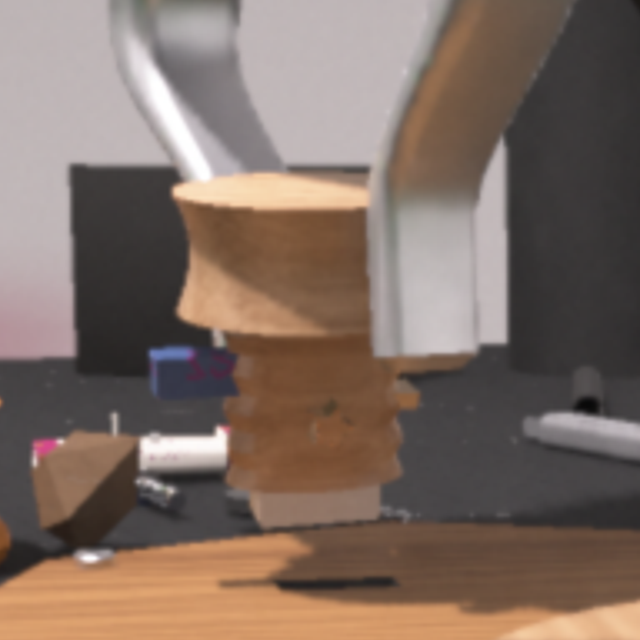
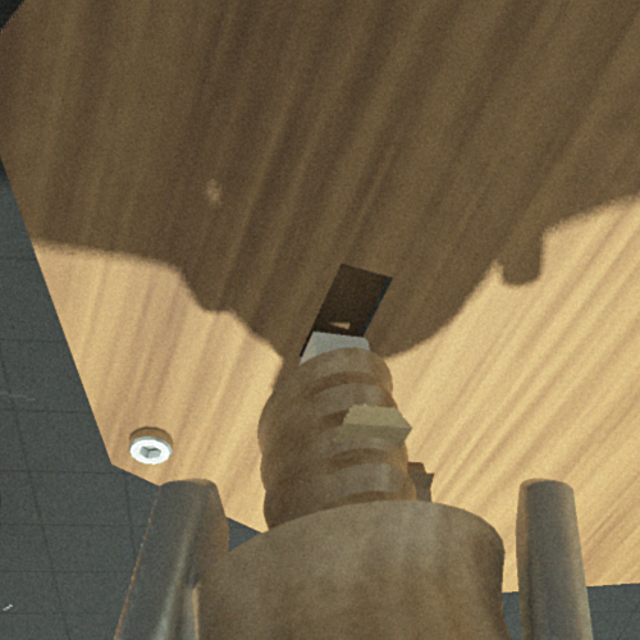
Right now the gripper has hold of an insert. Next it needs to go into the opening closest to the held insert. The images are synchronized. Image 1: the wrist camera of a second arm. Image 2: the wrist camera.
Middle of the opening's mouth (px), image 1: (337, 583)
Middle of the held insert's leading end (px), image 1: (315, 516)
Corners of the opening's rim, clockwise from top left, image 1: (272, 580), (391, 576), (402, 586), (280, 591)
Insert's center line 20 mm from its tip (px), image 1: (313, 372)
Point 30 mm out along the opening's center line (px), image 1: (338, 362)
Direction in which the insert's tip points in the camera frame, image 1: [0.00, 0.92, 0.40]
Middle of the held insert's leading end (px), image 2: (319, 377)
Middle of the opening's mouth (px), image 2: (344, 318)
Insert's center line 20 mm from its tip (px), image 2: (339, 520)
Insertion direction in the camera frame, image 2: [-0.09, -0.67, 0.74]
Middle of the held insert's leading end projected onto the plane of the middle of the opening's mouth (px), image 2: (320, 327)
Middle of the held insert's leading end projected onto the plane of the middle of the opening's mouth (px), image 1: (315, 580)

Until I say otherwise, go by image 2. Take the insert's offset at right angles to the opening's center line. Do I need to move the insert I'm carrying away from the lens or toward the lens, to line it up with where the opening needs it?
I need to move it toward the lens.

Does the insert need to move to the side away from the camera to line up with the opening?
No

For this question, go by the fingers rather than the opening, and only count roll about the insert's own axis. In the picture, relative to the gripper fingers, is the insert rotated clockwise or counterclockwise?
It's rotated clockwise.

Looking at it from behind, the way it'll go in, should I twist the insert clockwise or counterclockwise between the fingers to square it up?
counterclockwise

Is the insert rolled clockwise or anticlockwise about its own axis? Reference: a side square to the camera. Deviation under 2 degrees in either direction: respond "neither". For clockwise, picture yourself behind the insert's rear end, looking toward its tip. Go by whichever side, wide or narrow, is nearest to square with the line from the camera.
Clockwise

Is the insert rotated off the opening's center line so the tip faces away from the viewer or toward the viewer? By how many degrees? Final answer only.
5 degrees toward

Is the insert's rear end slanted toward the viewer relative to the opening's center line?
No

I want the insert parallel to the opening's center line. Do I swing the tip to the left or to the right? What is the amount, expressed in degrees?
7 degrees right

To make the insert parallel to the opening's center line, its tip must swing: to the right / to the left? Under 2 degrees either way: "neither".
Right
